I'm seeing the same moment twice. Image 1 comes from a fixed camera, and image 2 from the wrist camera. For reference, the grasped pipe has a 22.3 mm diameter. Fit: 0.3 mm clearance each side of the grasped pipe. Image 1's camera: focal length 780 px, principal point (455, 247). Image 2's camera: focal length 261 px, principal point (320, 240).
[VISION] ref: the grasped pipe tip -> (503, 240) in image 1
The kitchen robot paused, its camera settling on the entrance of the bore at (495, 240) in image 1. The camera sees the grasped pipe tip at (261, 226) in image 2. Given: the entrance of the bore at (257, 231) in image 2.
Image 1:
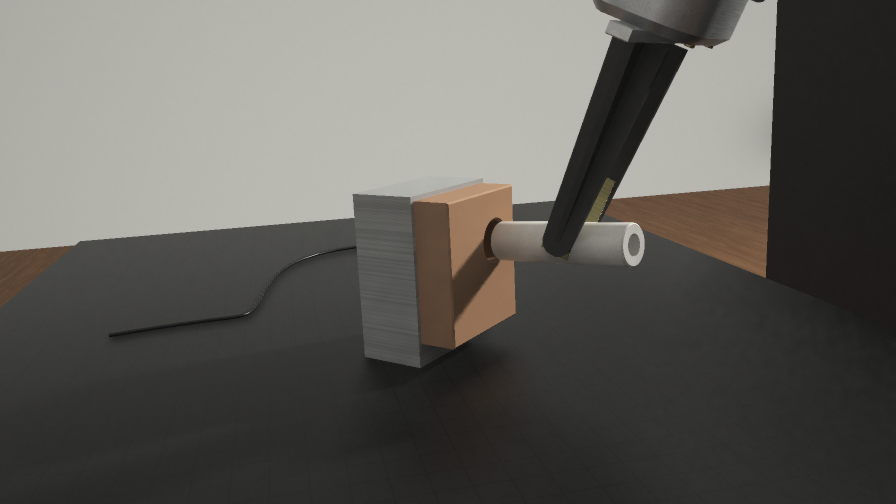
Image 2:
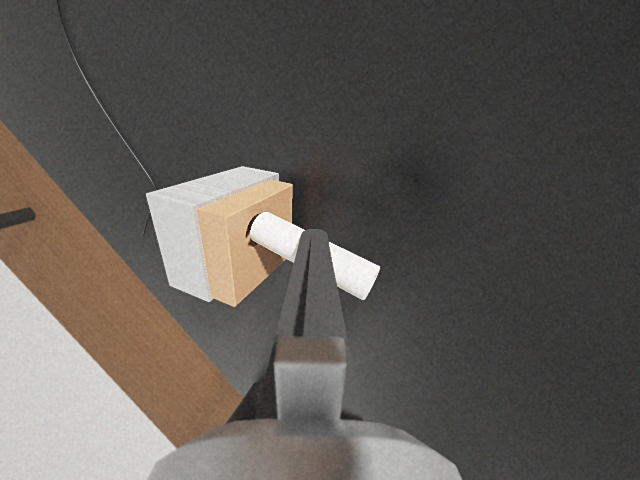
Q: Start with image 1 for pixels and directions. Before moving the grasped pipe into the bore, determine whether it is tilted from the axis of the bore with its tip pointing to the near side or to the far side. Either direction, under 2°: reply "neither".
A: Far side
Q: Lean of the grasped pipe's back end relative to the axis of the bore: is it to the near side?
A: Yes
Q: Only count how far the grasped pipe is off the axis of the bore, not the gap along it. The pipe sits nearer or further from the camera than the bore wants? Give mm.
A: Further, 4.2 mm.
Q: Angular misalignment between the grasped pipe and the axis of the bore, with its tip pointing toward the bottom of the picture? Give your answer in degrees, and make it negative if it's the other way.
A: 2.4
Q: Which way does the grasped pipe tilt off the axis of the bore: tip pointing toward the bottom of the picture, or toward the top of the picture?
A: Down
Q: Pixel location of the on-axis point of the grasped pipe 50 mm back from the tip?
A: (577, 243)
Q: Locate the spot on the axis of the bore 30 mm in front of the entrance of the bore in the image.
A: (542, 244)
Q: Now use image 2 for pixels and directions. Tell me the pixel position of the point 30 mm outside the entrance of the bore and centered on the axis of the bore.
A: (295, 242)
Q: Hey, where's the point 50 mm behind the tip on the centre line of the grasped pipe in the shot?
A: (323, 258)
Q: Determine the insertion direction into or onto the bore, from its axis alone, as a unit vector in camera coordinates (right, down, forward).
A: [-0.91, -0.25, 0.33]
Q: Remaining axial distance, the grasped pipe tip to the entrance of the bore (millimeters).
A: 2.9 mm
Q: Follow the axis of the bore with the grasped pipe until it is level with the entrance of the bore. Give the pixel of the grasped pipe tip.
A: (257, 225)
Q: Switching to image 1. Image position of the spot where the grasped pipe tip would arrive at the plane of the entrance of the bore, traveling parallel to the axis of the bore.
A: (499, 240)
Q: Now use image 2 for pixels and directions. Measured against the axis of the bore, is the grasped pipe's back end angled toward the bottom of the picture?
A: Yes
